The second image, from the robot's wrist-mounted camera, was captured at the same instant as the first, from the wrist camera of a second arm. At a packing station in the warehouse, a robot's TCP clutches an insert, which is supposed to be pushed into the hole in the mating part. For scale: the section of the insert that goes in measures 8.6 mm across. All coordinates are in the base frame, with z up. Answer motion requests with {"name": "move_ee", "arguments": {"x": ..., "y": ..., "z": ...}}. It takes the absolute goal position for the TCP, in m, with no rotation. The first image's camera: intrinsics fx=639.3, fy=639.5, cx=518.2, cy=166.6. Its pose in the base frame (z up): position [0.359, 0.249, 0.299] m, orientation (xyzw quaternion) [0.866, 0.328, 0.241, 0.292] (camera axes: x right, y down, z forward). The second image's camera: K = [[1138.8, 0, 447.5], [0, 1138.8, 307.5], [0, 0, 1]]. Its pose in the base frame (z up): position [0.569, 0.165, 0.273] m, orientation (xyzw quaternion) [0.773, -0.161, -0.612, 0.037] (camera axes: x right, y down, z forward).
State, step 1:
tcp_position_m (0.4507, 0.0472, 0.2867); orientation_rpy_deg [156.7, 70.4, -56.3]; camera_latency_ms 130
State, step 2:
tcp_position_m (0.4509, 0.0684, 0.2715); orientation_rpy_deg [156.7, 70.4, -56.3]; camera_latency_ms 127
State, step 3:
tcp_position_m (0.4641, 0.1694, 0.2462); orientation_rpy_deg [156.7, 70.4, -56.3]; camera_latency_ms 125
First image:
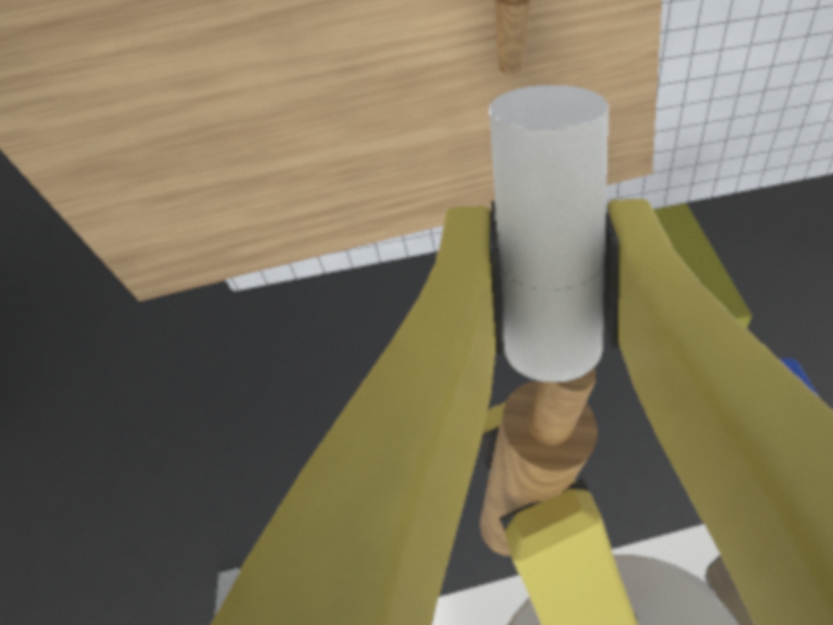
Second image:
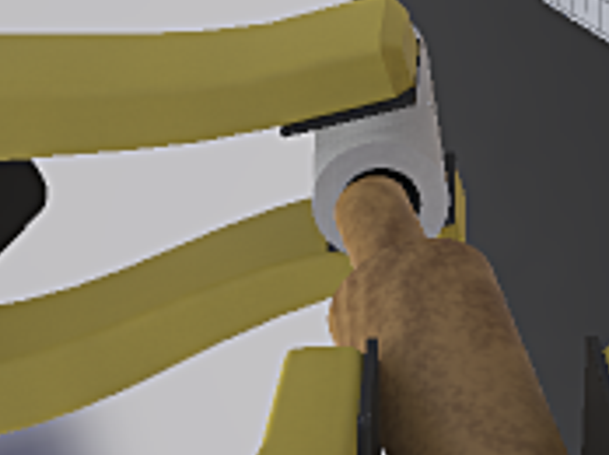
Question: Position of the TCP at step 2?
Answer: (0.4509, 0.0684, 0.2715)
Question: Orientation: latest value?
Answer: [156.7, 70.4, -56.3]
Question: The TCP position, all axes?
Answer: (0.4641, 0.1694, 0.2462)
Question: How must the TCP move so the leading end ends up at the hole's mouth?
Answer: {"name": "move_ee", "arguments": {"x": 0.4587, "y": 0.1707, "z": 0.2437}}
